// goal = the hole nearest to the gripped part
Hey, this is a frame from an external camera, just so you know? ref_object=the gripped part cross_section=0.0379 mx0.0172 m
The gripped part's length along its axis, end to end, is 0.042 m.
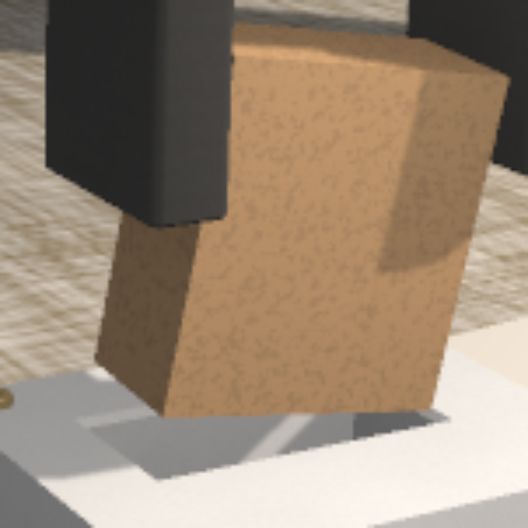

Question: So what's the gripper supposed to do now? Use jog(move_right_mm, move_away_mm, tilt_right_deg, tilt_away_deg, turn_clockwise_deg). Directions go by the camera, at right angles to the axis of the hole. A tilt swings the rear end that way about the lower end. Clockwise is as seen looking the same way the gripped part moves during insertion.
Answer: jog(0.2, 0.3, -9, -2, 0)
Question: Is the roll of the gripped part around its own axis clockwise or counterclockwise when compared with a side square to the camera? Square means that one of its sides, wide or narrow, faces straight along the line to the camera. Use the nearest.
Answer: counterclockwise
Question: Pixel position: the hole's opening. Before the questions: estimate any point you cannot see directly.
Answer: (265, 419)
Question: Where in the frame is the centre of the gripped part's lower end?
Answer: (264, 386)
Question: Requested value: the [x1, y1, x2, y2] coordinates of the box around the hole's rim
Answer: [85, 370, 441, 476]
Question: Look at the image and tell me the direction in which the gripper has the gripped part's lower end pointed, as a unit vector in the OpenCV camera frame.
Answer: [-0.19, 0.94, 0.28]
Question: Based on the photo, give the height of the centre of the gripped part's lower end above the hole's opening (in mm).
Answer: 4
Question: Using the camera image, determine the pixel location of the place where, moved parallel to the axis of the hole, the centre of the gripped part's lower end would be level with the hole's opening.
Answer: (263, 420)
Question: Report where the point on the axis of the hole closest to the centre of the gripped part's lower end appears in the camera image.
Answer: (266, 385)
